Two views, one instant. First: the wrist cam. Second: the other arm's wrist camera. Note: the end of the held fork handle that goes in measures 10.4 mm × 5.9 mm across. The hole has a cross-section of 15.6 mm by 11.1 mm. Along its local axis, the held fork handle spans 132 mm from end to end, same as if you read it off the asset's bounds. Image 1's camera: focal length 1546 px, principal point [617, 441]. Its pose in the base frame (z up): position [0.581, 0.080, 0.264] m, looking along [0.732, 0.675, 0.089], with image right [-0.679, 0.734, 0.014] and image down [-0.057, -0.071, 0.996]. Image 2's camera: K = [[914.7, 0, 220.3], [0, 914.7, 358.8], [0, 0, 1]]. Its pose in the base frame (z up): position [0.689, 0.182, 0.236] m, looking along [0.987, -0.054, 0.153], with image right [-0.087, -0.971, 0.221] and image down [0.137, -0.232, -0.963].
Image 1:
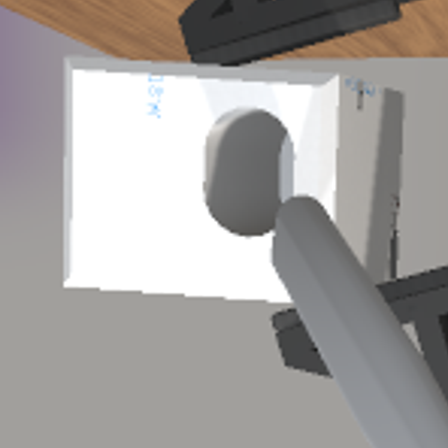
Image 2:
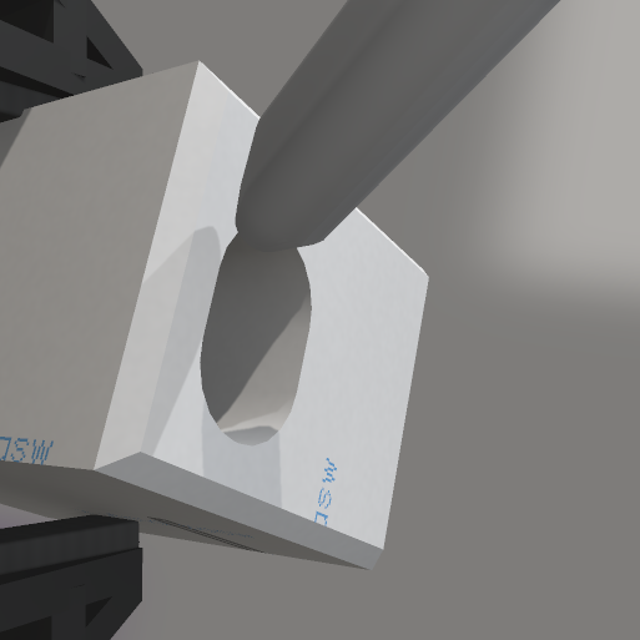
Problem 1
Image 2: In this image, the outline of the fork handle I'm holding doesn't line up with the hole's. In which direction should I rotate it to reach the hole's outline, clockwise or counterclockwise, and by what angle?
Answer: Counterclockwise, 7°.

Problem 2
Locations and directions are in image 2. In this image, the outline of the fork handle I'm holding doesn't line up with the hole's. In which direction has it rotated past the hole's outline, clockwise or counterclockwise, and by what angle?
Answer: Clockwise, 7°.

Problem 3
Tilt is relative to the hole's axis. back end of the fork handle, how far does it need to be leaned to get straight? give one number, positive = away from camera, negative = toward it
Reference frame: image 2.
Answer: +17°

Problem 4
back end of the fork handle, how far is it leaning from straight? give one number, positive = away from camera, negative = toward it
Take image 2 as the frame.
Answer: -17°

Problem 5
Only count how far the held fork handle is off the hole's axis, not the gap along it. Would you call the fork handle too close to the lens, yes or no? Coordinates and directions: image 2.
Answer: Yes

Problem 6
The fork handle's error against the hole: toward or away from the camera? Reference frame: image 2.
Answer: Toward

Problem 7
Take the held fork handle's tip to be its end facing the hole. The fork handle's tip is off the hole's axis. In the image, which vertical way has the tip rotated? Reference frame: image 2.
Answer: Down
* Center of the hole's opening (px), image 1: [248, 172]
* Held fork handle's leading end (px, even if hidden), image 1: [290, 224]
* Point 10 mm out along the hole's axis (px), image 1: [224, 172]
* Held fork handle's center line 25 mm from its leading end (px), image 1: [340, 308]
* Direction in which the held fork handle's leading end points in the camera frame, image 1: [-0.38, -0.47, 0.80]
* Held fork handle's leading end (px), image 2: [262, 212]
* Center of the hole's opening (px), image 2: [260, 333]
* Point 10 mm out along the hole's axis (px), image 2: [389, 329]
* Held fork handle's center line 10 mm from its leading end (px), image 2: [349, 109]
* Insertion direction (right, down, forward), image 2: [-0.77, 0.00, 0.64]
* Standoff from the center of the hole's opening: 3.1 mm
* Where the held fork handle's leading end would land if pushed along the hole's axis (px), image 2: [224, 217]
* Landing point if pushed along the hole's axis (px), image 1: [297, 223]
